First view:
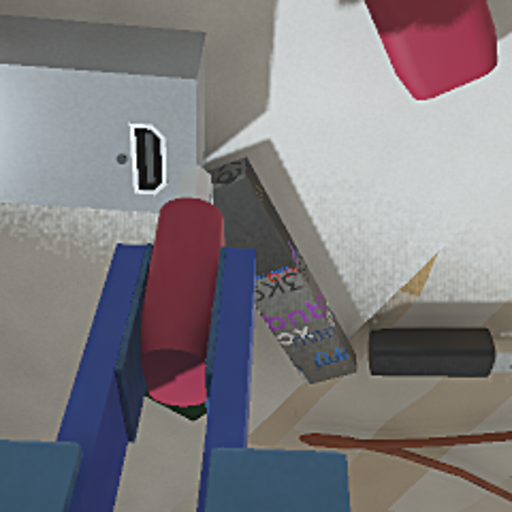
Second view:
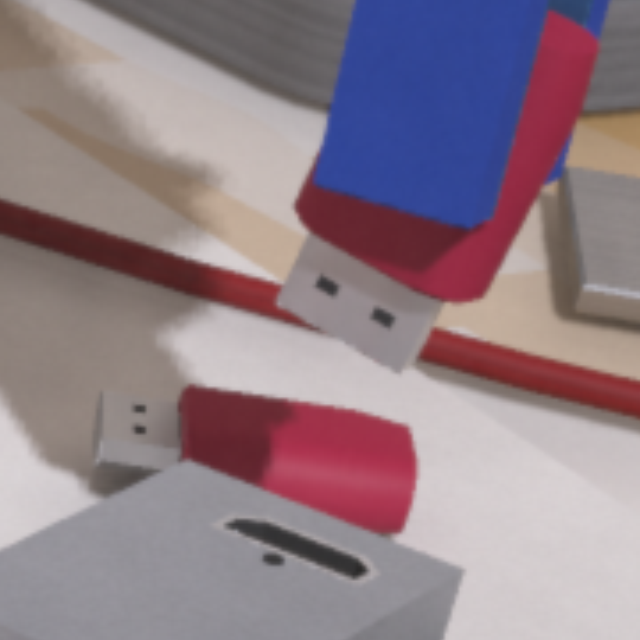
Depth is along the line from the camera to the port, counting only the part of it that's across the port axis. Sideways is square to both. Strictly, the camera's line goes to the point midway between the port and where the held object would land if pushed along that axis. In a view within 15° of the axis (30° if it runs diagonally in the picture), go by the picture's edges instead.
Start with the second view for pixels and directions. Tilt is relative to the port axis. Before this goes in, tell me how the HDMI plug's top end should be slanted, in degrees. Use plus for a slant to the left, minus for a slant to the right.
+10°
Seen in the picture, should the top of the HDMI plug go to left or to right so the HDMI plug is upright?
left
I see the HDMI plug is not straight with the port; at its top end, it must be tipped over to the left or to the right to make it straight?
It must be tipped to the left.
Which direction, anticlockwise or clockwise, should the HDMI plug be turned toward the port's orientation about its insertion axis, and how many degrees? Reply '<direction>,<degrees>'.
clockwise,3
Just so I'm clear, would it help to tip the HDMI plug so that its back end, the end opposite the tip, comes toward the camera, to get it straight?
No
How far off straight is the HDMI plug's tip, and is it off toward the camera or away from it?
5°, away from the camera
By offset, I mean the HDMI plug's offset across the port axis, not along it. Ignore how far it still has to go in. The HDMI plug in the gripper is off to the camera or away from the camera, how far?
Away from the camera, 12 mm.
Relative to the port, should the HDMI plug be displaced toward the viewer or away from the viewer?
Toward the viewer
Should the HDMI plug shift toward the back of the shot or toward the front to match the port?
Toward the front
